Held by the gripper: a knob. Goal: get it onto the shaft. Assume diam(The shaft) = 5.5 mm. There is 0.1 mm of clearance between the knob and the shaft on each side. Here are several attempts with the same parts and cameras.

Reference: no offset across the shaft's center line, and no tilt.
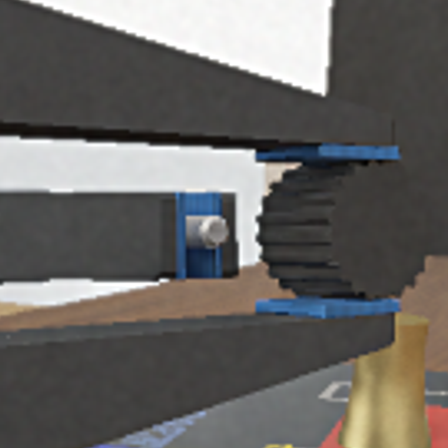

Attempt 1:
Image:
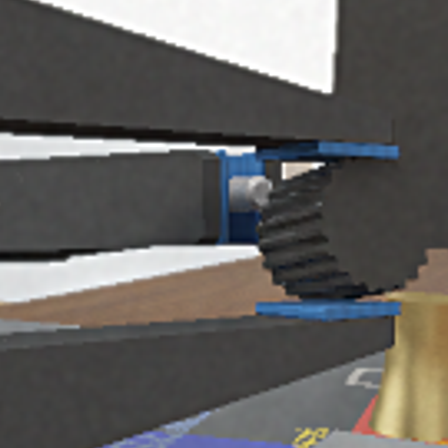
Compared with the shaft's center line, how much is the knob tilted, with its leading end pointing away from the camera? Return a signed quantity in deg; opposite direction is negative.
4
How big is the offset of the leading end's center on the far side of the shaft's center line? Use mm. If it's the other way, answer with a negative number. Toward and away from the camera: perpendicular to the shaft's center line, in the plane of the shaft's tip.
1.1
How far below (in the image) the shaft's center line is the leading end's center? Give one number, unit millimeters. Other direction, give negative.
7.2
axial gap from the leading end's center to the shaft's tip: 10.7 mm
